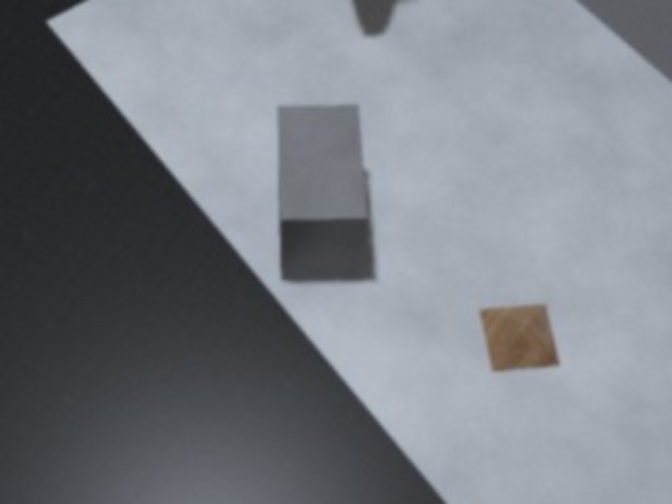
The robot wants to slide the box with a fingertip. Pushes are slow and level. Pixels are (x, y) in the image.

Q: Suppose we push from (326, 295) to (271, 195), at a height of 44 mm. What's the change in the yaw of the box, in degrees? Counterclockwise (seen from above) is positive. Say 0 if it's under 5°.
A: -25

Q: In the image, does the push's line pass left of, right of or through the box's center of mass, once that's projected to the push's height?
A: Left of it

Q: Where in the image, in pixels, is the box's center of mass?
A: (318, 194)

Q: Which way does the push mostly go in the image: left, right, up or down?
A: up
